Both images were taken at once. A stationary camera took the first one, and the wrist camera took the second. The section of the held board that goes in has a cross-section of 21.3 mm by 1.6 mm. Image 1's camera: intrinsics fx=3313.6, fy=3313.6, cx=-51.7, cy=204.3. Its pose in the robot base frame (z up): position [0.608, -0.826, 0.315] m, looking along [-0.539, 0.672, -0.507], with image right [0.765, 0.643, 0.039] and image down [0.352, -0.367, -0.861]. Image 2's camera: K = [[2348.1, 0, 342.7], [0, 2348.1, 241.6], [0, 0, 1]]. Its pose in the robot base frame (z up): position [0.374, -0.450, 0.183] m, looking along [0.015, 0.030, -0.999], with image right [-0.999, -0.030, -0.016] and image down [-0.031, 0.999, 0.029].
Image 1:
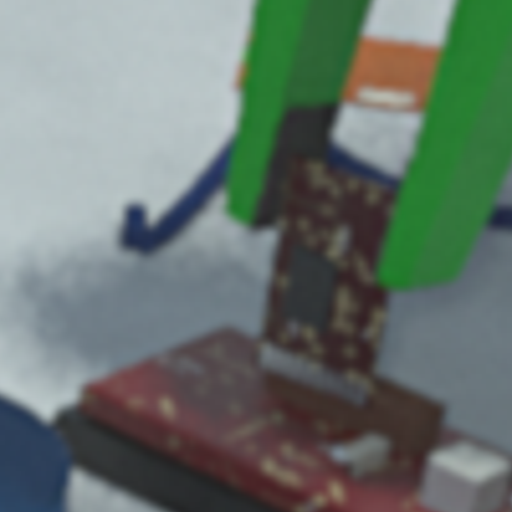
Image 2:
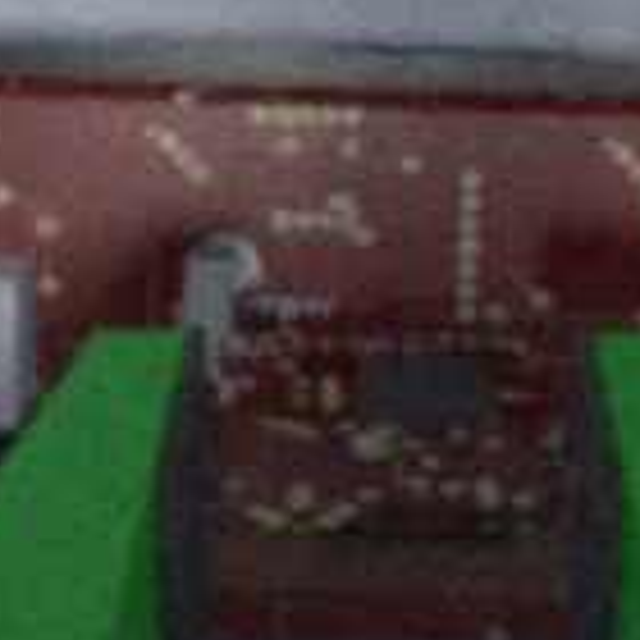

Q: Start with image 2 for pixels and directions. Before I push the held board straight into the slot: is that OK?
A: No. Swing the held board's back end 2° to the left, pivoting on its leading end. Move the held board 14.1 mm further from the camera. Then guide it straight in.
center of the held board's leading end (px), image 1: (311, 385)
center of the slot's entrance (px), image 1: (358, 377)
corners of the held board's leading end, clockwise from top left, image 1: (254, 364), (259, 361), (370, 406), (365, 409)
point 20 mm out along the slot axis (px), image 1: (382, 267)
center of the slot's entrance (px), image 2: (360, 526)
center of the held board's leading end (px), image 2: (373, 345)
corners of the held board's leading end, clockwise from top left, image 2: (220, 334), (525, 334), (525, 356), (221, 357)
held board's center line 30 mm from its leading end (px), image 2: (389, 477)
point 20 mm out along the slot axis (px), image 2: (355, 628)
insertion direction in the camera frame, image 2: [0.02, -0.21, 0.98]
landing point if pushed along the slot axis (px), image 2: (373, 337)
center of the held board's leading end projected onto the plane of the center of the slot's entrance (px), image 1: (309, 397)
